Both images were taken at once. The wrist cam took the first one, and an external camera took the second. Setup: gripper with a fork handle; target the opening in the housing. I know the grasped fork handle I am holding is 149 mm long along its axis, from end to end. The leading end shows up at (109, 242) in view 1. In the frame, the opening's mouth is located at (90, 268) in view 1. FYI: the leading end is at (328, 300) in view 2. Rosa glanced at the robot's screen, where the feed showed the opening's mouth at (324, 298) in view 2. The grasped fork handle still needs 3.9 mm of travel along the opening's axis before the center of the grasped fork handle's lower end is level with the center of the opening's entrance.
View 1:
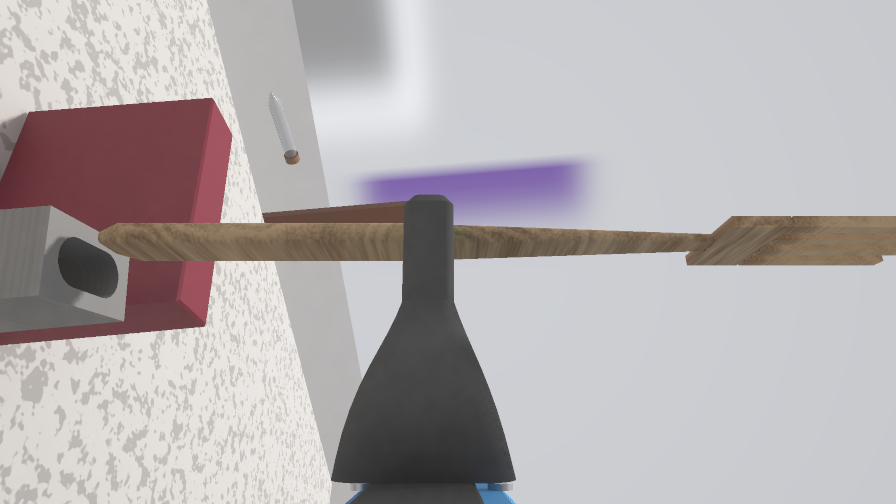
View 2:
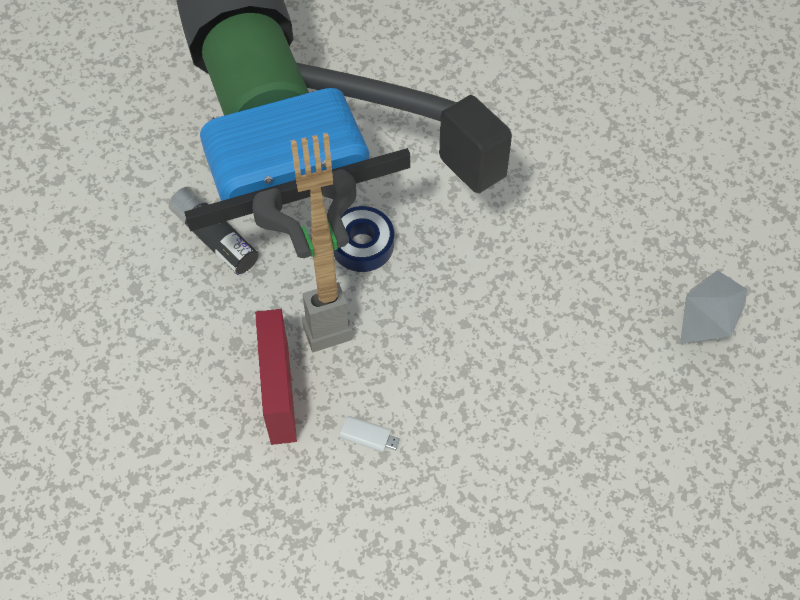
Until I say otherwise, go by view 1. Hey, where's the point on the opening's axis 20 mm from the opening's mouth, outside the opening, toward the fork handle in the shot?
(199, 259)
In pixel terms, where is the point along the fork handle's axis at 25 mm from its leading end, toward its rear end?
(244, 242)
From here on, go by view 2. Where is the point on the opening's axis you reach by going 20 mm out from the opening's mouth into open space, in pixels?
(323, 282)
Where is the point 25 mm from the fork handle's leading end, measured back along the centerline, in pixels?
(326, 277)
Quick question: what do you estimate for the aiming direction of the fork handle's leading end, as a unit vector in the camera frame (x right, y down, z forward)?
[0.00, 0.53, 0.85]
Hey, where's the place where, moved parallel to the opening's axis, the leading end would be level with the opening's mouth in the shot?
(328, 303)
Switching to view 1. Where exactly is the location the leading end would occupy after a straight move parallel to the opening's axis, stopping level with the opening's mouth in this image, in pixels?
(88, 244)
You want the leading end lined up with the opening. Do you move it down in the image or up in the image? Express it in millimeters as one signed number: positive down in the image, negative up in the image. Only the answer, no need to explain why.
4.5
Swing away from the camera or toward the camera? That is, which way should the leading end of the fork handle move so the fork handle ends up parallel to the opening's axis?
Toward
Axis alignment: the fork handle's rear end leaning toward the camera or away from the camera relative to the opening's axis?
Toward
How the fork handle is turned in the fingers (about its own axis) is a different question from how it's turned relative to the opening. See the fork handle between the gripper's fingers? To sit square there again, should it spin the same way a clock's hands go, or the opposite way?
It should spin the opposite way to a clock's hands, by 4.3°.
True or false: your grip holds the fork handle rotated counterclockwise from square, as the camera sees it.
False
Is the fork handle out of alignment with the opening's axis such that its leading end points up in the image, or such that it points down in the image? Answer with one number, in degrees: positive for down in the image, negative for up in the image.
-4.9
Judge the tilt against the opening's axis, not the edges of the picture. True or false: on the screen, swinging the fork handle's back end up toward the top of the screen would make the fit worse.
False
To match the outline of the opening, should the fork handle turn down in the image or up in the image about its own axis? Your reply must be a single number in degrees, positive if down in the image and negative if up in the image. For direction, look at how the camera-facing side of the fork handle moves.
4.3
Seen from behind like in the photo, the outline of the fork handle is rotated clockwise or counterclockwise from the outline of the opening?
clockwise
